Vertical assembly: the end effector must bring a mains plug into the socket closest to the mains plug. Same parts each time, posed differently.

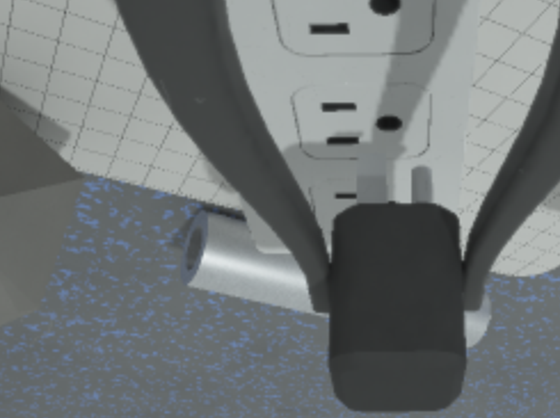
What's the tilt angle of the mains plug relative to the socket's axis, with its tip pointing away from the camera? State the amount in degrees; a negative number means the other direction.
1

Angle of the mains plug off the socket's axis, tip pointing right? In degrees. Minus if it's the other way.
0

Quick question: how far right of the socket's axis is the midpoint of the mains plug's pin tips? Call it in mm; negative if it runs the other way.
7.2

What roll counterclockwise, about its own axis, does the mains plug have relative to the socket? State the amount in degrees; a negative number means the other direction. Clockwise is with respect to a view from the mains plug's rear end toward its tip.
0

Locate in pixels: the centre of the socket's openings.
(363, 124)

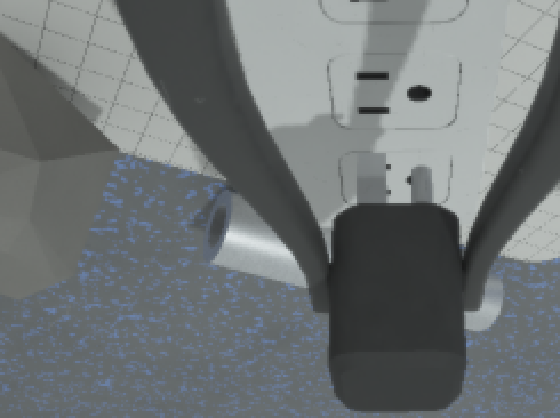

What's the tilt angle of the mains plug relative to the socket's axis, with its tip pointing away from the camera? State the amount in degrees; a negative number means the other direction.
0

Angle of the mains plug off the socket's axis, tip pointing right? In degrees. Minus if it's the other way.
0

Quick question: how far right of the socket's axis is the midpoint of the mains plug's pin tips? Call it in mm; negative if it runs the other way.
0.0

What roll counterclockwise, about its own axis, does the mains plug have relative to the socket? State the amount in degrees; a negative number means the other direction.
0

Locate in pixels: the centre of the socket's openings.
(394, 93)

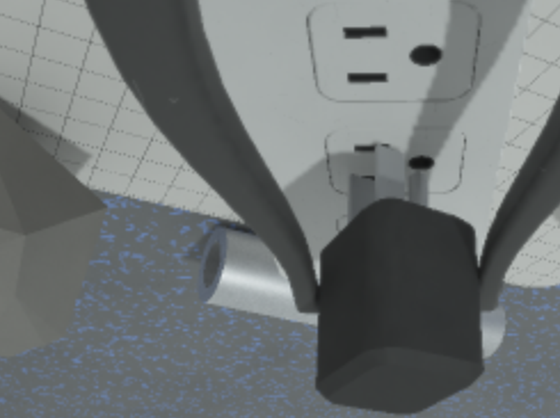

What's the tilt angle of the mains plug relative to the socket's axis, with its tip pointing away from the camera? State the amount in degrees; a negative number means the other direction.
2

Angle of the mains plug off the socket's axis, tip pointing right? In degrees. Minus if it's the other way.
0

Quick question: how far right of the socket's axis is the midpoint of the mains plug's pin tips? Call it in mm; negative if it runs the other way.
0.0

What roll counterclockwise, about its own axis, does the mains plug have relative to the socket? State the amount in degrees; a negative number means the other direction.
-30

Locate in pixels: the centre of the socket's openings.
(395, 163)

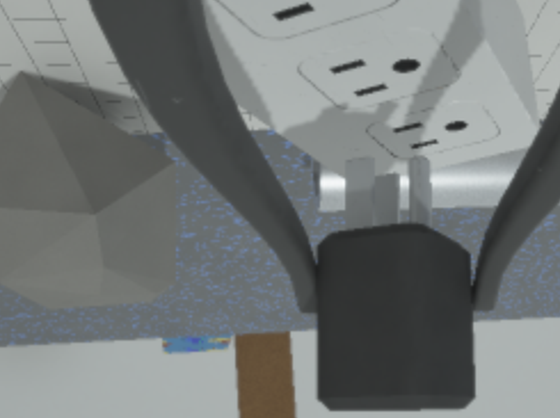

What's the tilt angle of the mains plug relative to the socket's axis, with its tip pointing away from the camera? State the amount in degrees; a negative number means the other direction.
-3

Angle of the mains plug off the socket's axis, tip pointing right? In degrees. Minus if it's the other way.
5

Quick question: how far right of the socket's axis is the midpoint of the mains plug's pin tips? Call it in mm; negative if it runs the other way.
0.8

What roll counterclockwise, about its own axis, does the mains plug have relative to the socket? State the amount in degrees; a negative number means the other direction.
4

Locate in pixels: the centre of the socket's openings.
(381, 72)

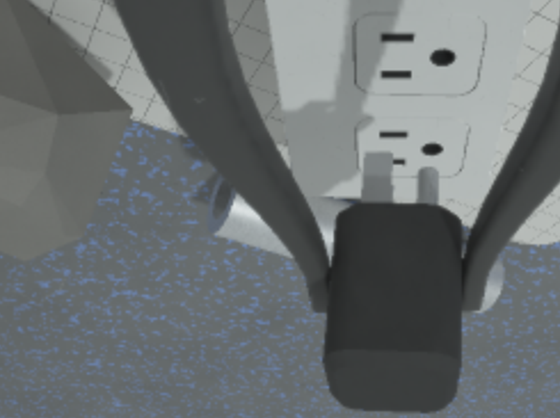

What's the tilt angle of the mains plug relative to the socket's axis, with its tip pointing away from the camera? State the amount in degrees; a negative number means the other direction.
0

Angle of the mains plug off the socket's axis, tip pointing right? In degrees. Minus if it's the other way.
2

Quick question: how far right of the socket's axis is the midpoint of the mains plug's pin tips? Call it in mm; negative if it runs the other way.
-3.9

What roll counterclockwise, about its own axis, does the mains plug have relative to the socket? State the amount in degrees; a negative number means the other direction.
2

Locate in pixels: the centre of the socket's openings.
(418, 57)

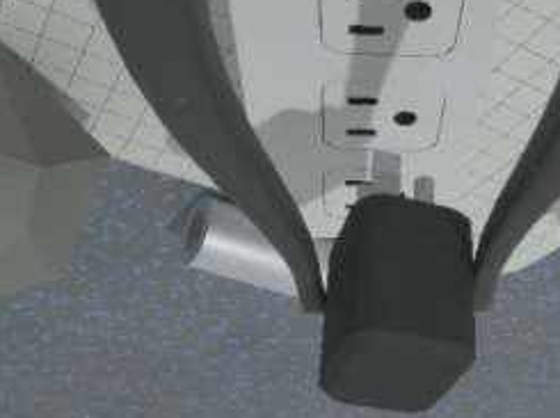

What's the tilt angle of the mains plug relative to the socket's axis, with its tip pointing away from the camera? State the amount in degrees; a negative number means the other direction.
6

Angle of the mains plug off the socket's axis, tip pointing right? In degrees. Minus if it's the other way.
2

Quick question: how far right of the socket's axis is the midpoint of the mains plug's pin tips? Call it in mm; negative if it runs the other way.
4.2

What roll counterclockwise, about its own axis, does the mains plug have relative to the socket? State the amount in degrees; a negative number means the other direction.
-14

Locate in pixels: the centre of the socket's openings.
(382, 117)
